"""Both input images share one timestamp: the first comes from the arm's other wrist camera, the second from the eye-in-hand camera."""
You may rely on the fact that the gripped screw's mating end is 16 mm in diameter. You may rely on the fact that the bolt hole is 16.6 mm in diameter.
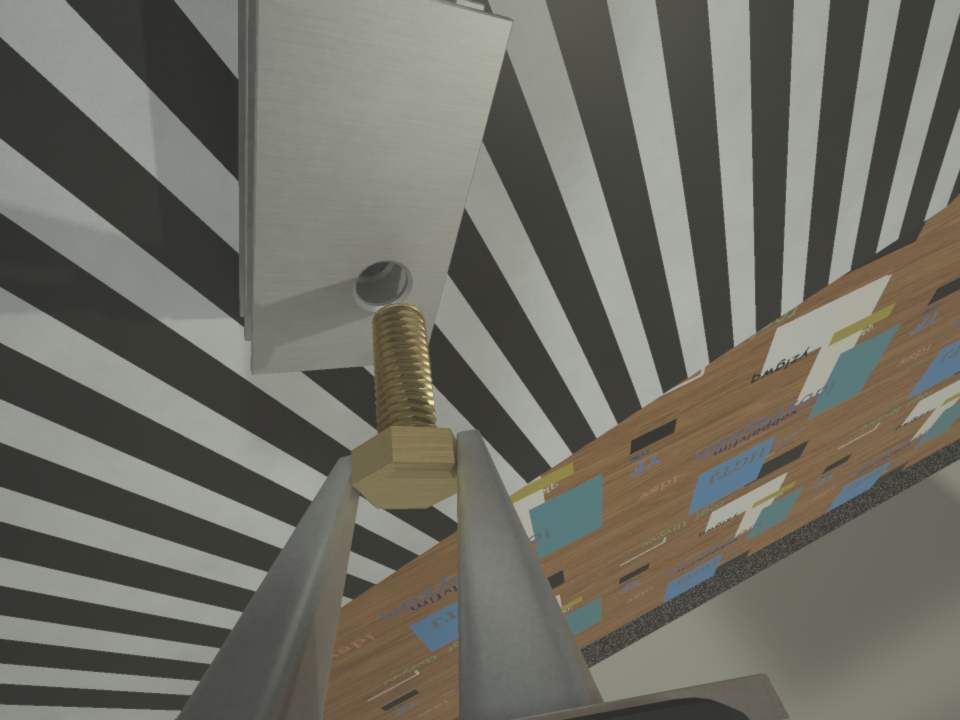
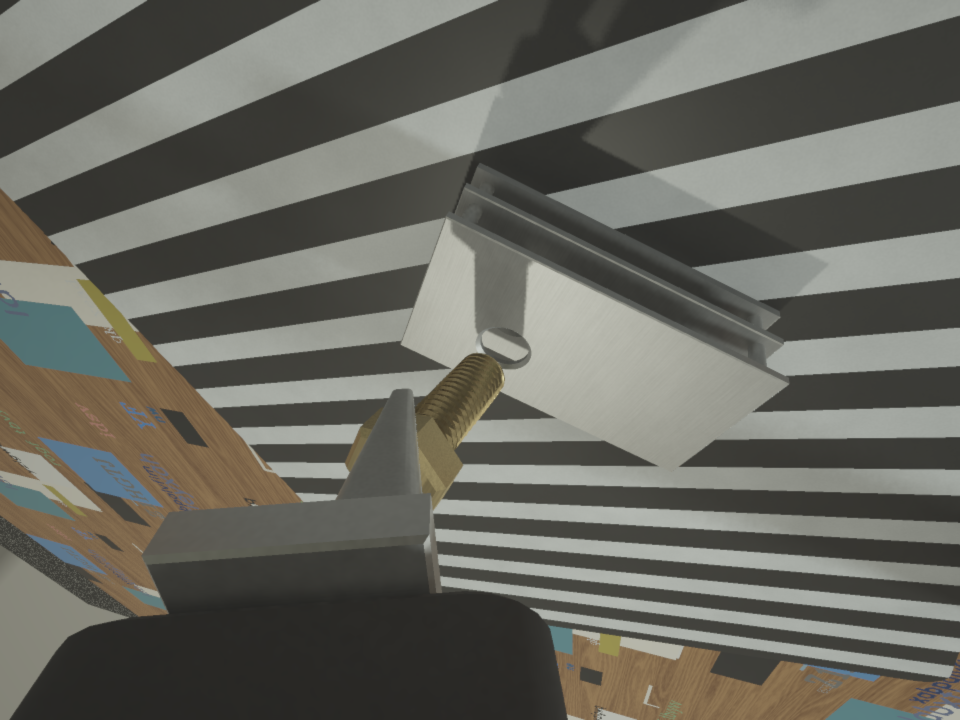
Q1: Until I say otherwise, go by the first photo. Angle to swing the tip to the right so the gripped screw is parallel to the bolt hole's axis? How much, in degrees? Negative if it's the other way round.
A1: -17
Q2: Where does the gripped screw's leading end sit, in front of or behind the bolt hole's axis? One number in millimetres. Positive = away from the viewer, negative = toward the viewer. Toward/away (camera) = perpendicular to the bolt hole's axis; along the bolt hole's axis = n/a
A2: +3
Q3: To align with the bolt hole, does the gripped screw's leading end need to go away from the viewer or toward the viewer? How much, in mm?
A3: toward, 3 mm
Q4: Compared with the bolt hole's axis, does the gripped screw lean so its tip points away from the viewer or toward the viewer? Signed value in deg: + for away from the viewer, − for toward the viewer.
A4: -5
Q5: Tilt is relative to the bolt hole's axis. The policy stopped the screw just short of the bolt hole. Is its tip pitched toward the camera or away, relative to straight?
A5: Its tip is pitched toward the camera.
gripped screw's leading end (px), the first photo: [398, 318]
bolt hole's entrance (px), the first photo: [383, 287]
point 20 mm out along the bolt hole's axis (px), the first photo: [403, 326]
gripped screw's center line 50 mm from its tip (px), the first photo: [410, 472]
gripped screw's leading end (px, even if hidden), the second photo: [482, 373]
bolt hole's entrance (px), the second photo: [503, 349]
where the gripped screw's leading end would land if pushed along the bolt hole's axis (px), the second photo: [493, 347]
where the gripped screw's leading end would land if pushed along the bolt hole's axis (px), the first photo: [386, 295]
